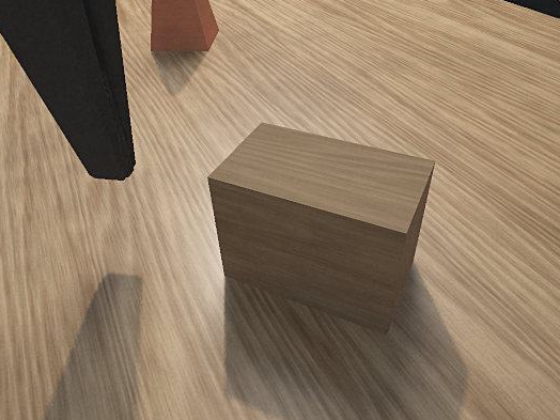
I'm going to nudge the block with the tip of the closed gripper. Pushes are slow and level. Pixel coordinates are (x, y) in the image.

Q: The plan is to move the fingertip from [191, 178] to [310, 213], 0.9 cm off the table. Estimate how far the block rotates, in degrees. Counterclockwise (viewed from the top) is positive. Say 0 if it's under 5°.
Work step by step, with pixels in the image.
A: In the image, it goes mostly right.
The center of mass is at [321, 223]. Projected to the push's height, it's at [320, 251].
The push's line passes above the center of mass.
Pushing right, above the center of mass, turns it clockwise.
Answer: -19
